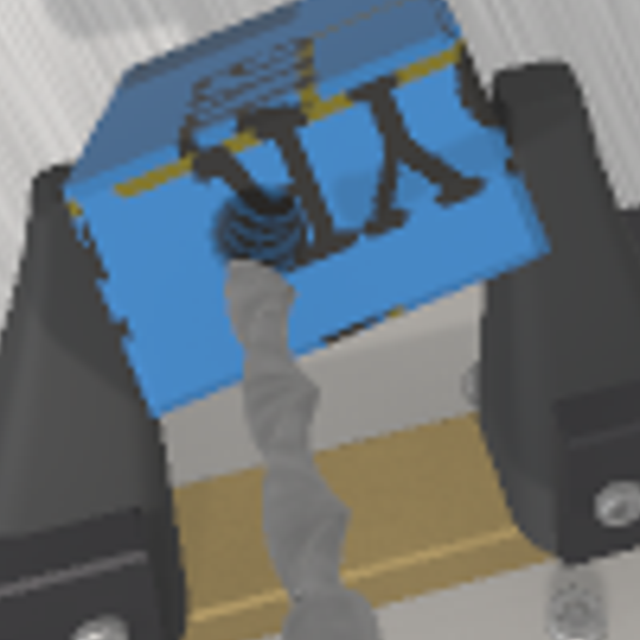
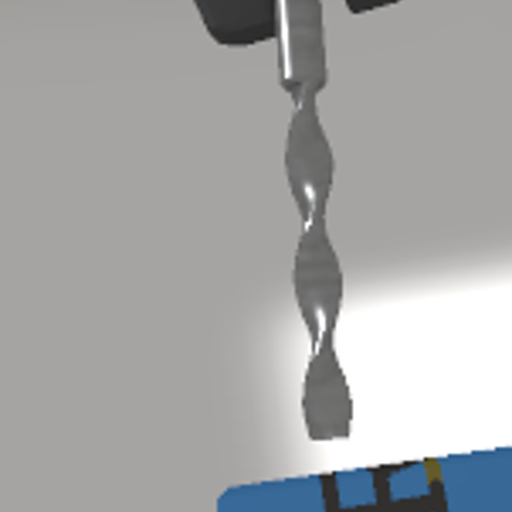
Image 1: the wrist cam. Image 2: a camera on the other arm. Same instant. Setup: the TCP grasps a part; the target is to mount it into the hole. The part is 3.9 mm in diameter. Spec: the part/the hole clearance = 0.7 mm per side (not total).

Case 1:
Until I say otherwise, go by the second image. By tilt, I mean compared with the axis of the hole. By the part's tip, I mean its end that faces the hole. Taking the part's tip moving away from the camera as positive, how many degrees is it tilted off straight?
13°

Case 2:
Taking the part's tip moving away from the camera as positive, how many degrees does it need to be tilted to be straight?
-13°

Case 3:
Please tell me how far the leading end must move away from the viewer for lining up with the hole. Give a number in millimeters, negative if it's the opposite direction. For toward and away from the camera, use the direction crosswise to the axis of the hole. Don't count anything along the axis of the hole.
1.4

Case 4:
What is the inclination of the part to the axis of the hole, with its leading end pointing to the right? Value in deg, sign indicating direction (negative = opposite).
-4

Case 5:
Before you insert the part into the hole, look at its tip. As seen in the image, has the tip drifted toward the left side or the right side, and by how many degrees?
The left side, 4 degrees
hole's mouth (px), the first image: (261, 234)
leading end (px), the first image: (257, 278)
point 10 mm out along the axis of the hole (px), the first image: (256, 287)
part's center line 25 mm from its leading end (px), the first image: (315, 564)
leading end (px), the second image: (329, 439)
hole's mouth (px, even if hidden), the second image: (342, 486)
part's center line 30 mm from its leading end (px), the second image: (303, 74)
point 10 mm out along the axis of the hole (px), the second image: (324, 365)
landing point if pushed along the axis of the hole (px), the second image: (336, 484)
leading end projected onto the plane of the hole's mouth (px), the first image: (259, 260)
